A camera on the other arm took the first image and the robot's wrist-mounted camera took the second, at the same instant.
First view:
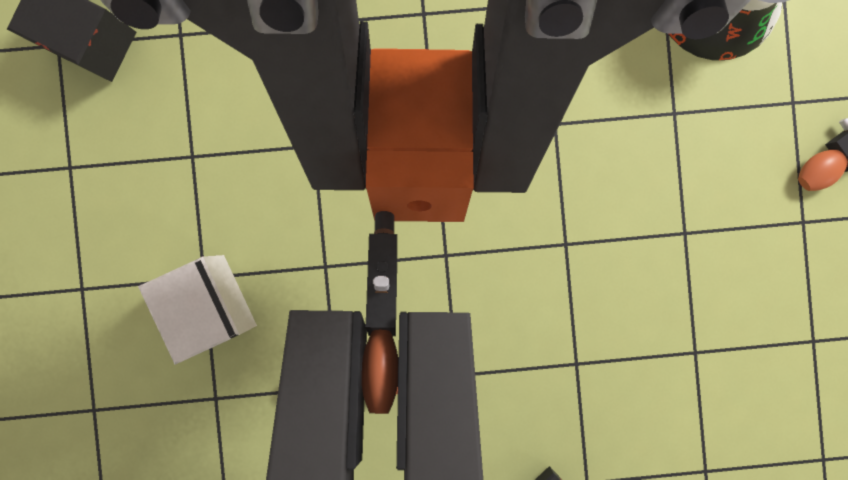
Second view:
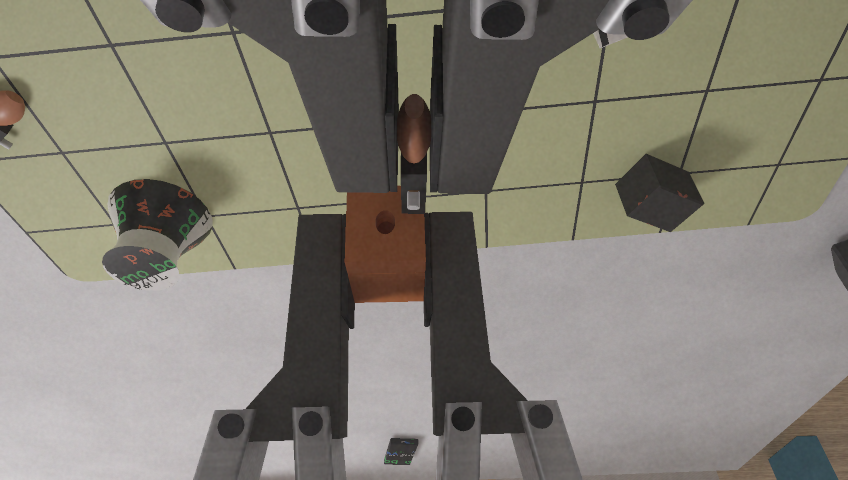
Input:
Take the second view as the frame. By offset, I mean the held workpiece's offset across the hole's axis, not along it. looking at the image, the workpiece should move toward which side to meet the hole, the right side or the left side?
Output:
the left side

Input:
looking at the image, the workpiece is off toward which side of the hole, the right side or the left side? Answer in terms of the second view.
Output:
the right side

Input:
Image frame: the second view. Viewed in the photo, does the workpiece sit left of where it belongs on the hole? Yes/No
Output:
No

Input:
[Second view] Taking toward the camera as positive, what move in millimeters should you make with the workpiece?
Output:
3.9 mm

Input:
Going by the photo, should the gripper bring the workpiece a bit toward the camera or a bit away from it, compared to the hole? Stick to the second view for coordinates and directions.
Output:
A bit toward the camera, 3.9 mm.

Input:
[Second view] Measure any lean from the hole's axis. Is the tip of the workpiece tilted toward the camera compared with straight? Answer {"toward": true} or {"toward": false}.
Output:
{"toward": false}

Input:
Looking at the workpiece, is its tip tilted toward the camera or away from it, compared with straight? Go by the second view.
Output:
away
